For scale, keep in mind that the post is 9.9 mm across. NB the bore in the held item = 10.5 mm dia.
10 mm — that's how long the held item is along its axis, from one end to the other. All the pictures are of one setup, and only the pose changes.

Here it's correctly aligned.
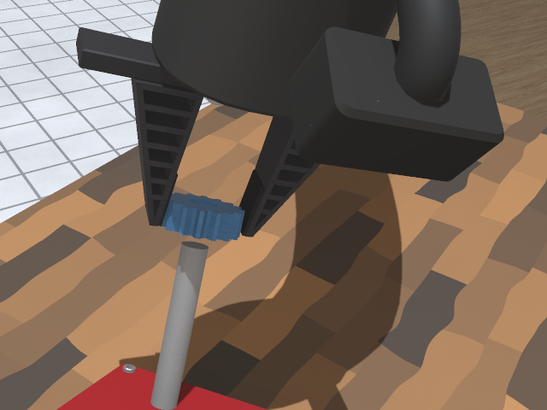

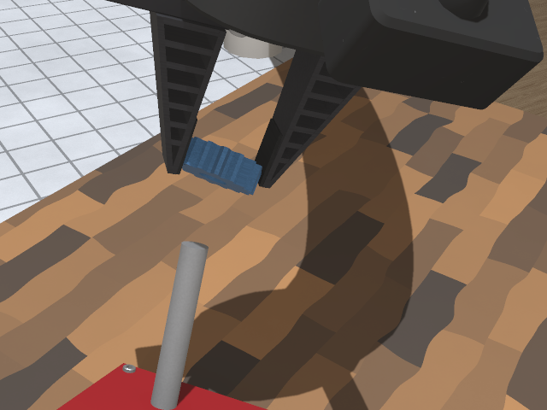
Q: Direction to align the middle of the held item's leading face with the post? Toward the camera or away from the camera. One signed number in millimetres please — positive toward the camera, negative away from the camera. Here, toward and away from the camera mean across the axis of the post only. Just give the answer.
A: -5
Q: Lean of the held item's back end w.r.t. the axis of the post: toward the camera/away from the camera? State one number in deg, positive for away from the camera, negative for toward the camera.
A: +15
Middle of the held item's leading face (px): (212, 178)
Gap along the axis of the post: 26 mm

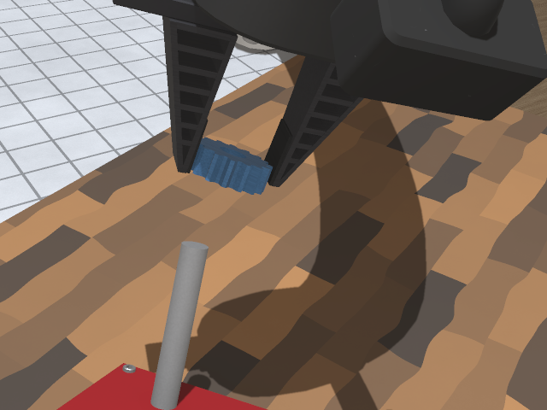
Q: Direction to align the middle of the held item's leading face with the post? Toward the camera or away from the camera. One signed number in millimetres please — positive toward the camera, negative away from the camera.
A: +1
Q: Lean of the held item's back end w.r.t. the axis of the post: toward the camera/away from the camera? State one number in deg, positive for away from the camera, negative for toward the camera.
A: -4
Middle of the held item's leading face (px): (223, 177)
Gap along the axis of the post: 26 mm

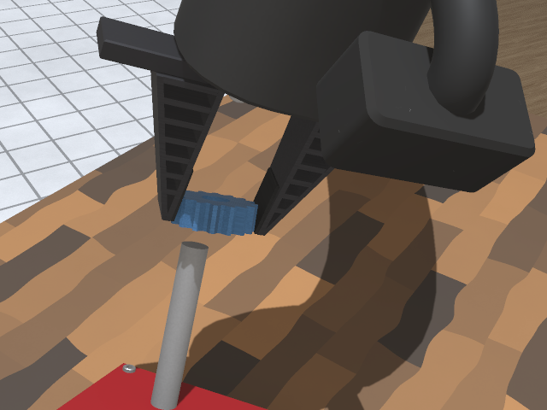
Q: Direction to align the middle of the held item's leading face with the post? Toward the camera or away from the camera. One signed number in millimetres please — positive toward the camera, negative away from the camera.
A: -4
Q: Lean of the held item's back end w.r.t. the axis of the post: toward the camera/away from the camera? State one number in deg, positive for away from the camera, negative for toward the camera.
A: +1
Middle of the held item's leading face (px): (211, 225)
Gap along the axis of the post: 9 mm

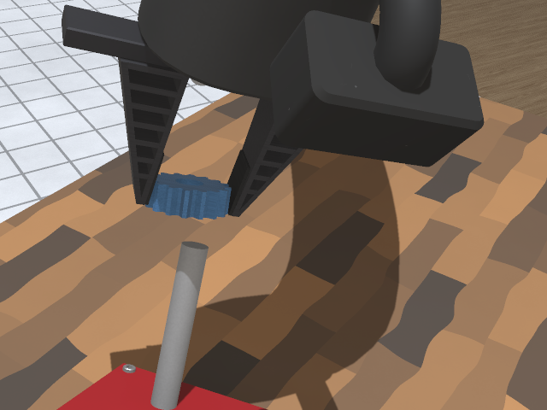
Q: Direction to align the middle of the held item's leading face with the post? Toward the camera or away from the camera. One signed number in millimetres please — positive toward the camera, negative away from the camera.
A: +3
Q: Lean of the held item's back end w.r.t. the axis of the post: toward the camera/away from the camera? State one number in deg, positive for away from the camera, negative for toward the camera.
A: -2
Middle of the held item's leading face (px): (186, 208)
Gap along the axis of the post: 12 mm

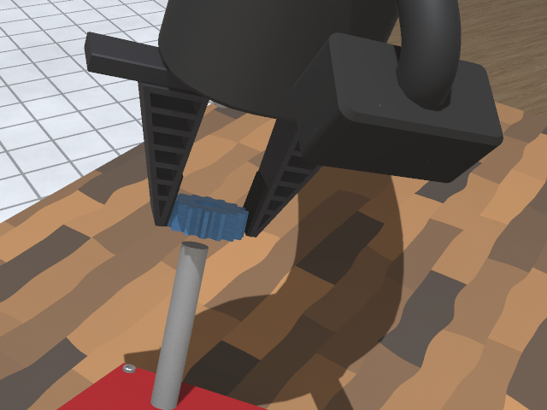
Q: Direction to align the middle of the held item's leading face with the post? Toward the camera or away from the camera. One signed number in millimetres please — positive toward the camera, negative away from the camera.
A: +4
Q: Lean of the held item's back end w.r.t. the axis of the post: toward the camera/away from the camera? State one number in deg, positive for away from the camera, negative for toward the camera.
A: 0
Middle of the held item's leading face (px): (202, 229)
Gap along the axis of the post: 5 mm

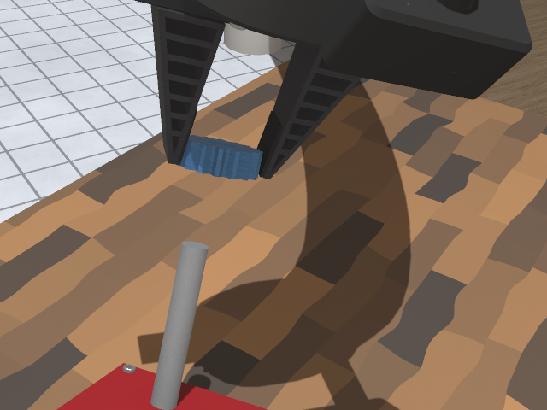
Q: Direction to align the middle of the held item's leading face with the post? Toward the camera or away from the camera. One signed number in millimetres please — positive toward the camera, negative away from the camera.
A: +3
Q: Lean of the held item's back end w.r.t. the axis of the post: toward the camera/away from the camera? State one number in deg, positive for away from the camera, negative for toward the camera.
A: -1
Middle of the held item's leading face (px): (216, 170)
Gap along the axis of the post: 28 mm

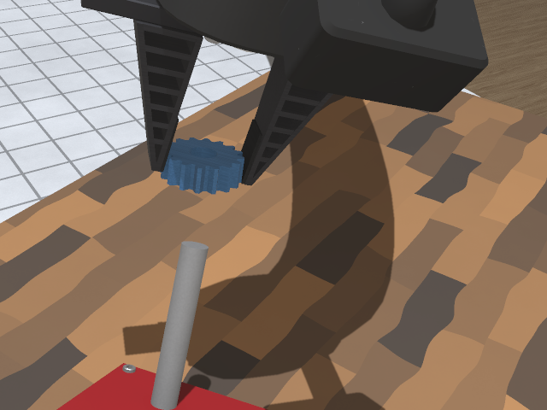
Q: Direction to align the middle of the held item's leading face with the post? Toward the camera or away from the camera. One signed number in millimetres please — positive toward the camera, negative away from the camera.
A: +11
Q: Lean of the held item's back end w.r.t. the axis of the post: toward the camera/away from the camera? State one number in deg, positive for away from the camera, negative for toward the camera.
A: -15
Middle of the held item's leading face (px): (200, 176)
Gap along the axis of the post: 23 mm
